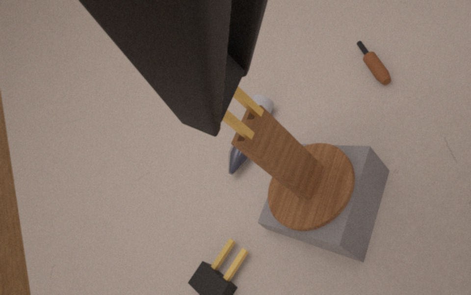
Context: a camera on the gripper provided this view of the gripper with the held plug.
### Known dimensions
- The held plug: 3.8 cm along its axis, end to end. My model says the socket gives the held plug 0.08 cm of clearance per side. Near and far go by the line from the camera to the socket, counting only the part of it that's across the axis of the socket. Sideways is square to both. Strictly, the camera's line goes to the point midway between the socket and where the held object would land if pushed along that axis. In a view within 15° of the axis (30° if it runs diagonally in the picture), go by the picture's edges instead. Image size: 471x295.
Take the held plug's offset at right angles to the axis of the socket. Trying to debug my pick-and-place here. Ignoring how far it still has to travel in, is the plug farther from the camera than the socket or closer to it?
Closer
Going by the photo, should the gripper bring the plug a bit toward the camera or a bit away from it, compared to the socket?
A bit away from the camera, 6 mm.
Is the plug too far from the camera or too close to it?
Too close to the camera, by 6 mm.
